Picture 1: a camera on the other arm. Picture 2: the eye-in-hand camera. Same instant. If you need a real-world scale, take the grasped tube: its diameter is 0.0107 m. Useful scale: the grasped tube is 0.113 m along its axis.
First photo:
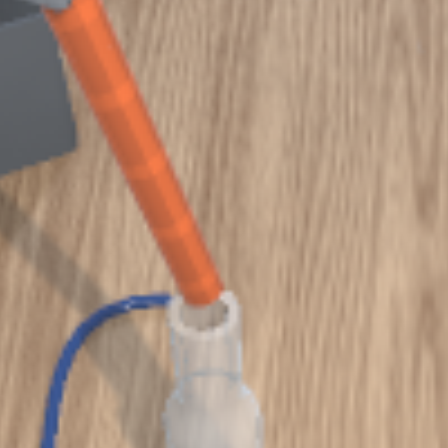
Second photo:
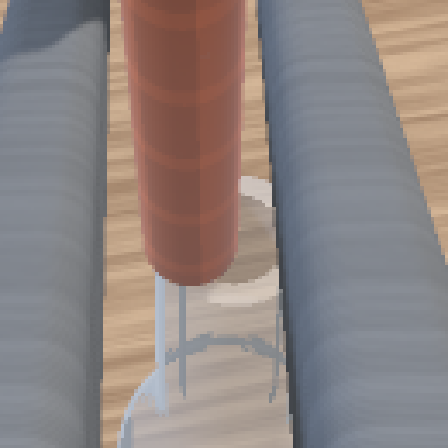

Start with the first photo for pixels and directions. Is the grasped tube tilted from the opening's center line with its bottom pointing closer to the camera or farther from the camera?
Closer
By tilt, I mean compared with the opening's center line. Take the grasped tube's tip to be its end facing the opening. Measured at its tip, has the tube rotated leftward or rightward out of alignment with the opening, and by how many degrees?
Rightward, 16°
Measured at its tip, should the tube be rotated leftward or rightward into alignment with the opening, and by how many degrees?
Leftward, 16°
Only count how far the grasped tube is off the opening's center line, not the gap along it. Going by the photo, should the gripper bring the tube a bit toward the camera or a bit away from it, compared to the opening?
A bit toward the camera, 4.9 mm.
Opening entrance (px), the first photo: (203, 311)
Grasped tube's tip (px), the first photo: (203, 291)
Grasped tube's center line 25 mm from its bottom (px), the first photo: (165, 209)
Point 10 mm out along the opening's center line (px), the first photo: (200, 283)
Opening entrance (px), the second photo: (232, 238)
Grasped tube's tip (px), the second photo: (190, 239)
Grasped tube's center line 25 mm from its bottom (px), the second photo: (188, 162)
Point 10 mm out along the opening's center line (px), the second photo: (233, 184)
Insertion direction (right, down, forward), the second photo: [0.02, 0.72, 0.69]
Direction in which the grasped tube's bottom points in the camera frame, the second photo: [0.03, 0.48, 0.87]
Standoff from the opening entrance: 1.7 mm
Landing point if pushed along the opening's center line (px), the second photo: (190, 248)
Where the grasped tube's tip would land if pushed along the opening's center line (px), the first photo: (203, 295)
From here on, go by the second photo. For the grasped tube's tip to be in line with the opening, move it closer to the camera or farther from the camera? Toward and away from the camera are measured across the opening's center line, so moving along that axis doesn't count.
Farther
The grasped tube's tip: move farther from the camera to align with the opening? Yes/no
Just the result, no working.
Yes
